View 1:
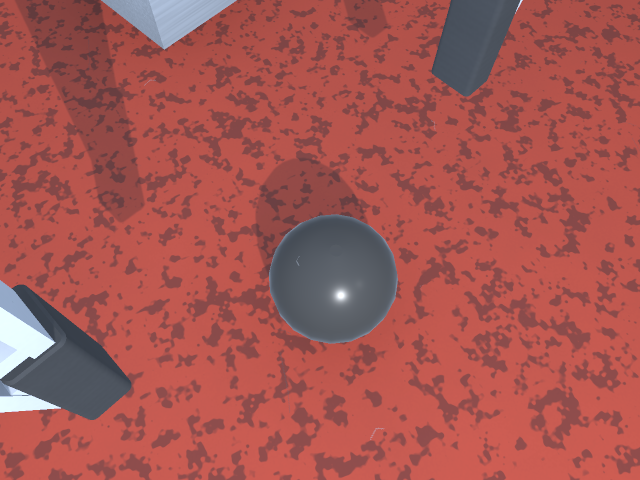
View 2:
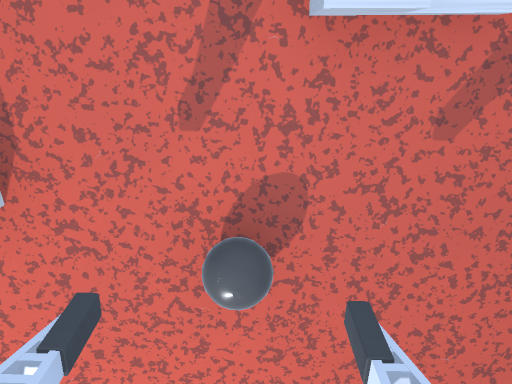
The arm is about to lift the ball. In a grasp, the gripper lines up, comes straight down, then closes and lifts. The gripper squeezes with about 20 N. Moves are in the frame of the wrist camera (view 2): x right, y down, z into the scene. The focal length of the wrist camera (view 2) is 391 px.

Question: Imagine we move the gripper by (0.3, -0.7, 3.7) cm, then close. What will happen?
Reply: It's held firmly, and lifts cleanly.
